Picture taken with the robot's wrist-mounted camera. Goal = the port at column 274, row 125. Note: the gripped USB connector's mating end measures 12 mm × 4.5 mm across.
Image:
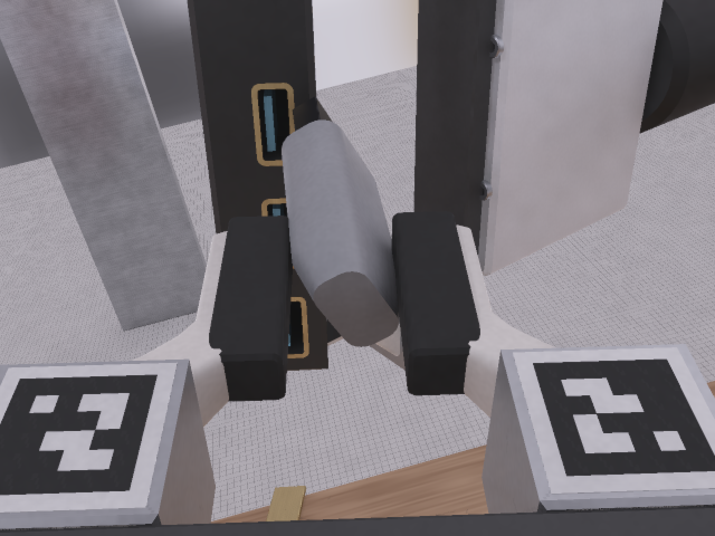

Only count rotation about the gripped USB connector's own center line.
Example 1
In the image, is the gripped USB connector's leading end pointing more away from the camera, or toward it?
Away

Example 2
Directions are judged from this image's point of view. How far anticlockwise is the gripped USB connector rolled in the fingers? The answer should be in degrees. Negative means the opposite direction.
29

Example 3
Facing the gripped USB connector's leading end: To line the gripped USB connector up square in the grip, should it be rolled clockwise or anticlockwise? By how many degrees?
29° anticlockwise
